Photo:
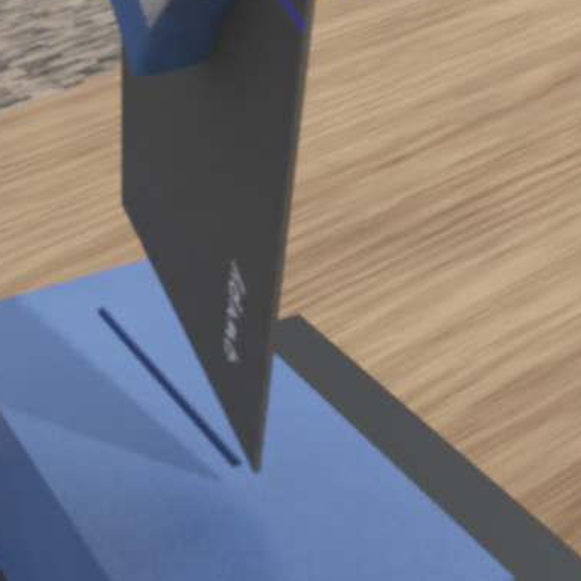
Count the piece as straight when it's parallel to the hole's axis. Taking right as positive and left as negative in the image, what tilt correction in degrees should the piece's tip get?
6°
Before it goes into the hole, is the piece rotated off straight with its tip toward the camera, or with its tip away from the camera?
It's rotated with its tip away from the camera.
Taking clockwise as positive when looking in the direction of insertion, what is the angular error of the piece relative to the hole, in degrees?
4°
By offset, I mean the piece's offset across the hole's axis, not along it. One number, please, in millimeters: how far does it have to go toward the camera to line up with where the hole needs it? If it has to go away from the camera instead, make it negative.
-9 mm
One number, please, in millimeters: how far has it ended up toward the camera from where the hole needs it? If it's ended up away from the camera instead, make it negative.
+9 mm
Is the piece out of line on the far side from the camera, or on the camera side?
On the camera side, 9 mm.
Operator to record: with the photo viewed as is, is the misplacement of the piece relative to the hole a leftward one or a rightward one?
Rightward
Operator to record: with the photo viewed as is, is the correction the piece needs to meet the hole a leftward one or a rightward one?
Leftward
